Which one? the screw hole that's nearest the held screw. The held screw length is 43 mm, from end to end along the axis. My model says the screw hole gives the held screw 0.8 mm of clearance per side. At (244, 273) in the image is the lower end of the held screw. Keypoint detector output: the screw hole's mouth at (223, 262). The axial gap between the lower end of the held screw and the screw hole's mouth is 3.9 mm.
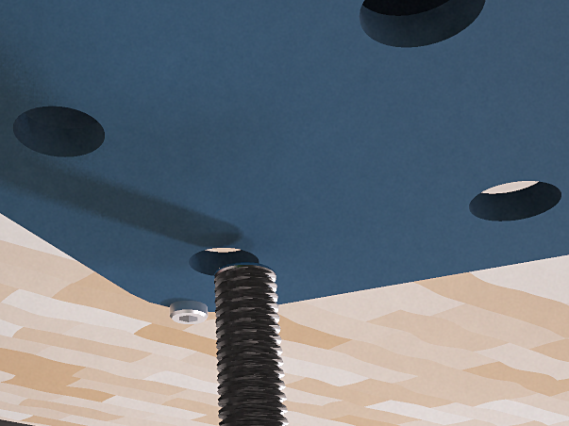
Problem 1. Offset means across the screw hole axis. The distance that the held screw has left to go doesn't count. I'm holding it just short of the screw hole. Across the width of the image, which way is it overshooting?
To the right.

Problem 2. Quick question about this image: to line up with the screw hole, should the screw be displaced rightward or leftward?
It should be displaced leftward.

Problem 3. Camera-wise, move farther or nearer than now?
Farther

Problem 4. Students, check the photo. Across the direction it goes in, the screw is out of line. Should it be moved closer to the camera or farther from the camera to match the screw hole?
Farther
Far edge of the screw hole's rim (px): (224, 276)
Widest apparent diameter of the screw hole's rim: 70 px
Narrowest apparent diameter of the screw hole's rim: 28 px
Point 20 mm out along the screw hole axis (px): (229, 421)
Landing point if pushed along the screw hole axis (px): (243, 244)
